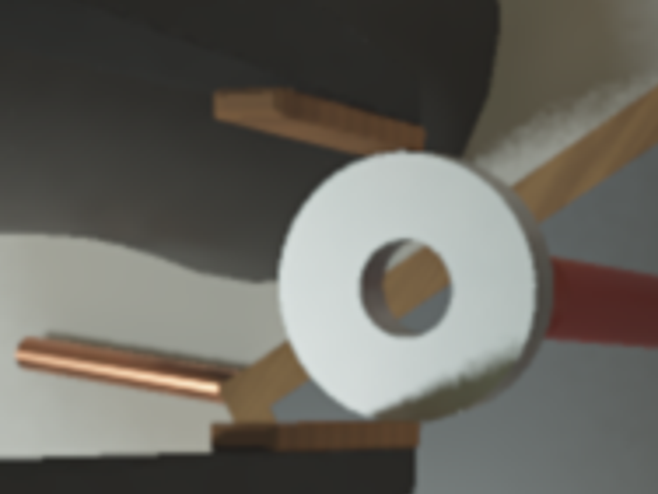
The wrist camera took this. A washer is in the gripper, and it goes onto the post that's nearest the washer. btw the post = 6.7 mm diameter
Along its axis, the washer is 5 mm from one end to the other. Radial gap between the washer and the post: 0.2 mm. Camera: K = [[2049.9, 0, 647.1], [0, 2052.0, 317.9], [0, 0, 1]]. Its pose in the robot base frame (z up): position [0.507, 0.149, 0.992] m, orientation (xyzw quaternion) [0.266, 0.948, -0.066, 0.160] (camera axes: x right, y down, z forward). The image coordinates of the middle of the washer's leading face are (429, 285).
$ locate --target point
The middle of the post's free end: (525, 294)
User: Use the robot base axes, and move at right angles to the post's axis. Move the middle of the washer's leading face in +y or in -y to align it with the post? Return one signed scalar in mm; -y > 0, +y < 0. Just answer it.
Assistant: -1.9

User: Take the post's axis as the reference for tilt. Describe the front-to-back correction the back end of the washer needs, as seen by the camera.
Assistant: Leaning away from the camera

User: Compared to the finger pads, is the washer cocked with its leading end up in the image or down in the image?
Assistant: Up

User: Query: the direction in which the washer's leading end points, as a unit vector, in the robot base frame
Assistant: [0.04, -0.14, -0.99]

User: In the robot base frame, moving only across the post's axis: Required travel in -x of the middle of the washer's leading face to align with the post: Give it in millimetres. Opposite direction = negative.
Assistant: 2.7

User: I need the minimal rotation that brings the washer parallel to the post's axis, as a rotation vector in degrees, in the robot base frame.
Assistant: [8, 2, 0]

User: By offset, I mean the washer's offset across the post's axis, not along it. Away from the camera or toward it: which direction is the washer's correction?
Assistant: Toward the camera.

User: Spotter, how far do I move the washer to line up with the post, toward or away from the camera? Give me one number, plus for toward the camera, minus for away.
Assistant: +3.3 mm

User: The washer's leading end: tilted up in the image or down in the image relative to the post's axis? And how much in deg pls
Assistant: 5° up

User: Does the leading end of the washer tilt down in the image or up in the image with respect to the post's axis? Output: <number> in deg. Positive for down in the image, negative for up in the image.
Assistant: -5

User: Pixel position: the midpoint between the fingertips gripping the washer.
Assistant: (394, 287)

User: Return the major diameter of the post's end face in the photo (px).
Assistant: 59

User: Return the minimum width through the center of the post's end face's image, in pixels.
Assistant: 54

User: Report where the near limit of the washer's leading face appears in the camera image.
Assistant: (554, 300)

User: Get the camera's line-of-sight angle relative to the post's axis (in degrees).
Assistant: 23

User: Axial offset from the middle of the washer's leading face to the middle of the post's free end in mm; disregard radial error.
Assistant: 10.0 mm

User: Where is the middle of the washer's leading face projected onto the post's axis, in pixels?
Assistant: (470, 287)

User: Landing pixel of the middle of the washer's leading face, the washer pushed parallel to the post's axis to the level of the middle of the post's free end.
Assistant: (486, 293)
